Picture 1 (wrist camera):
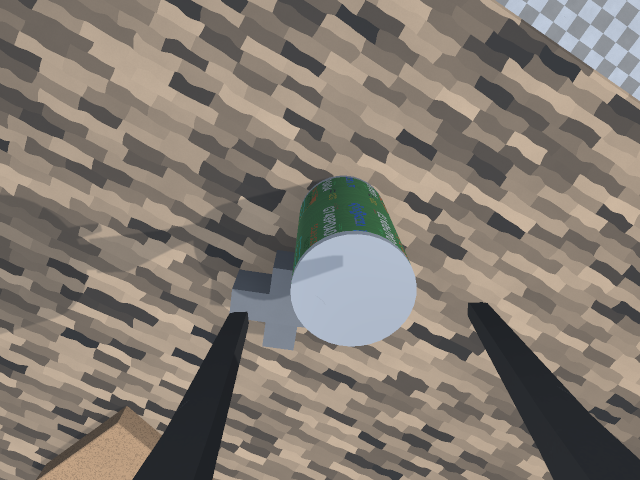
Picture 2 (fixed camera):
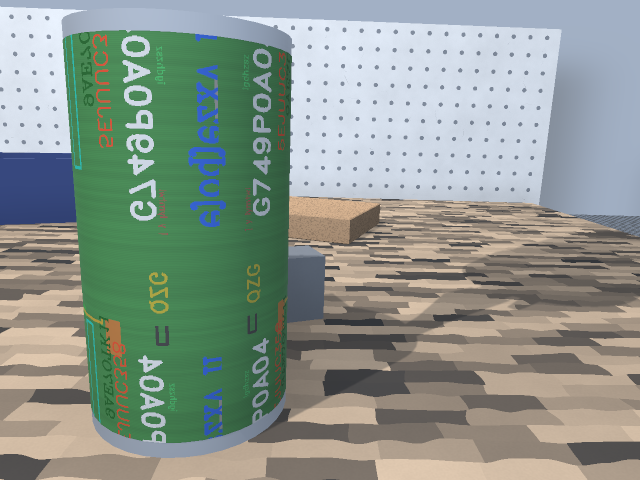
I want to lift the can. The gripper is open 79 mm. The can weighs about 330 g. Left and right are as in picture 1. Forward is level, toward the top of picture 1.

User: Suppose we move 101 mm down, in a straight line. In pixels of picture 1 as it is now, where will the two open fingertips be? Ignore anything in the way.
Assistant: (273, 223) and (414, 217)

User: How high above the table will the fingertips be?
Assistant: 91 mm

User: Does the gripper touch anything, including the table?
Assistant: No

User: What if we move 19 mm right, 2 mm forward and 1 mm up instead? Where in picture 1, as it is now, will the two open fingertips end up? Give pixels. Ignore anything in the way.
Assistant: (301, 314) and (523, 305)

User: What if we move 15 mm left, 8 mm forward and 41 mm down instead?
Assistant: (227, 251) and (408, 243)
